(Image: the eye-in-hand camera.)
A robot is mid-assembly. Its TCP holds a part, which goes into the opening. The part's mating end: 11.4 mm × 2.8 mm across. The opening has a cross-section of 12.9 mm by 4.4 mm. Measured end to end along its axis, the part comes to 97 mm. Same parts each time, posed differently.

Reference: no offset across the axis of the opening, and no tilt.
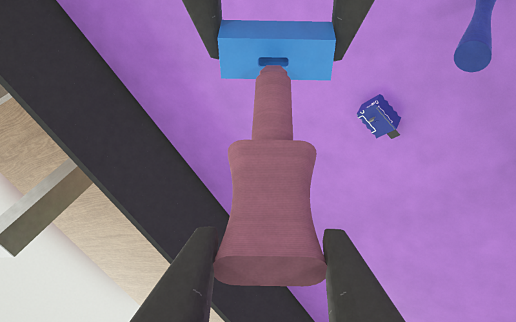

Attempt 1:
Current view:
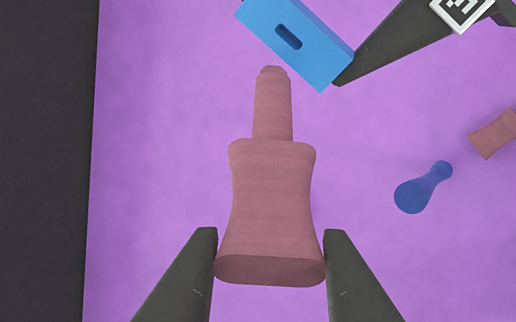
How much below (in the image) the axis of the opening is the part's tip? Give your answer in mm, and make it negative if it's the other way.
12.2

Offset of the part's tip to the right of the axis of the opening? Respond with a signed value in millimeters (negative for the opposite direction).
-6.1

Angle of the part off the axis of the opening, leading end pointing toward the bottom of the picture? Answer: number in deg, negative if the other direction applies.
-17

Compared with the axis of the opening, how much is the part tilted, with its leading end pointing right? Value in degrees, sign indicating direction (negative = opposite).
-11

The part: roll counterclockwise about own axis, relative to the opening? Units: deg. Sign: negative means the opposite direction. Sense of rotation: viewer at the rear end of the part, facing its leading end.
32

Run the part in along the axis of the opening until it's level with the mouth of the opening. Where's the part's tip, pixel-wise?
(274,66)

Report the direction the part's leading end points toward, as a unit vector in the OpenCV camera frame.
[0.01, -0.68, 0.73]

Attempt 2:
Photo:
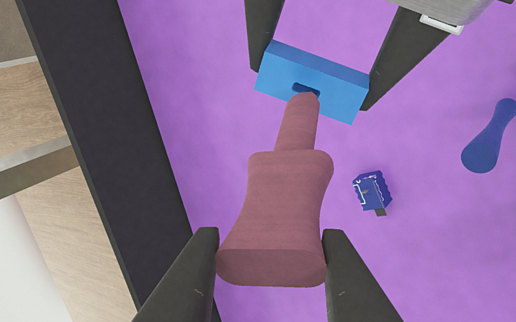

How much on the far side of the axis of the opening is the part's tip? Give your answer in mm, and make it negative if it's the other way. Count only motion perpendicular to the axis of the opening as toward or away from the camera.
-1.6

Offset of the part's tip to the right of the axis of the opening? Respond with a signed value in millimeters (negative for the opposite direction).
0.0

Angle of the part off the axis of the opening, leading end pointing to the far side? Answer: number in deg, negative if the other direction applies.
0

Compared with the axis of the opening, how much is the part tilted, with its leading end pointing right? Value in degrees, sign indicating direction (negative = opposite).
-2

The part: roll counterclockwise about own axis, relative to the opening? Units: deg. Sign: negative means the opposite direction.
26

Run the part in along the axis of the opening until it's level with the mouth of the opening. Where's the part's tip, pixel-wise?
(307,88)

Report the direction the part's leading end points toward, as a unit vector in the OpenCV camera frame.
[0.16, -0.56, 0.81]

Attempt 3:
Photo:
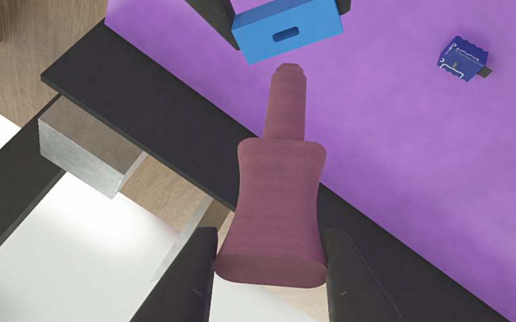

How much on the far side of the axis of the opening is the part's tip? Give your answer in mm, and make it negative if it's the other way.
-0.4

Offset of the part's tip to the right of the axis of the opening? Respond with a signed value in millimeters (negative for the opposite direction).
2.3

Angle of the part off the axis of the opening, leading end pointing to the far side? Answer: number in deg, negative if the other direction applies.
0

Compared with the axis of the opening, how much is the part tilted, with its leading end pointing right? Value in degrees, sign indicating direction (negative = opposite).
2

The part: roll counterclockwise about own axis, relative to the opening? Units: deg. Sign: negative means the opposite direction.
-23

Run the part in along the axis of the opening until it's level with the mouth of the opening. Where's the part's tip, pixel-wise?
(290,34)

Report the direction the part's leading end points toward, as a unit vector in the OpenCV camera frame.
[0.08, -0.69, 0.72]

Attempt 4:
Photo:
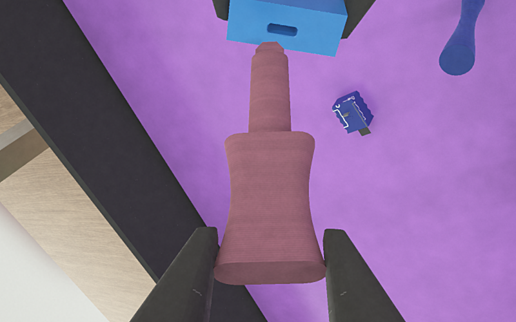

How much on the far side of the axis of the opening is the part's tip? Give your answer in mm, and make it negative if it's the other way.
-0.6

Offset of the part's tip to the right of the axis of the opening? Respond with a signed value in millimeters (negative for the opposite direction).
-5.2

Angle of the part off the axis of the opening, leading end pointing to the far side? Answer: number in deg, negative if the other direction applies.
-7

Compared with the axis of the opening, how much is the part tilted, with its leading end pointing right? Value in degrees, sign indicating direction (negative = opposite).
-1

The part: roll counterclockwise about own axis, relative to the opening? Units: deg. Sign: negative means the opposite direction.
12

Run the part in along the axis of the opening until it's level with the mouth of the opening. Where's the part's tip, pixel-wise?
(270,29)

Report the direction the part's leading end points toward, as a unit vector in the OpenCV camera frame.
[-0.01, -0.77, 0.64]

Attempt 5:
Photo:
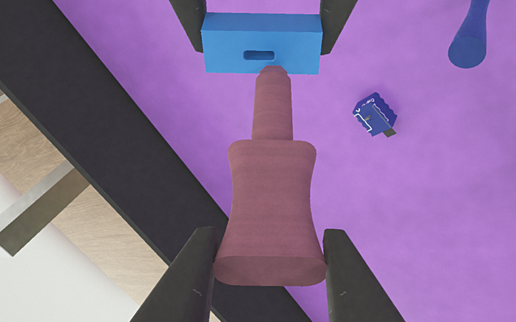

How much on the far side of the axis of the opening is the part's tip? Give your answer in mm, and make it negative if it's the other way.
4.2

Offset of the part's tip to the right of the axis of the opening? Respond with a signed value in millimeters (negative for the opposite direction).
6.2

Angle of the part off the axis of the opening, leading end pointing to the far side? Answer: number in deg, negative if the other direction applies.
0

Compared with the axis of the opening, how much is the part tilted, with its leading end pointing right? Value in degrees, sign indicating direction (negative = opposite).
0

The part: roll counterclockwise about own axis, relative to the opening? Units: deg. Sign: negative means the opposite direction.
0

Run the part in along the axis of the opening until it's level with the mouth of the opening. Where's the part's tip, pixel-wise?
(273,65)

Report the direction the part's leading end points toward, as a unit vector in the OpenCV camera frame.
[0.01, -0.68, 0.73]
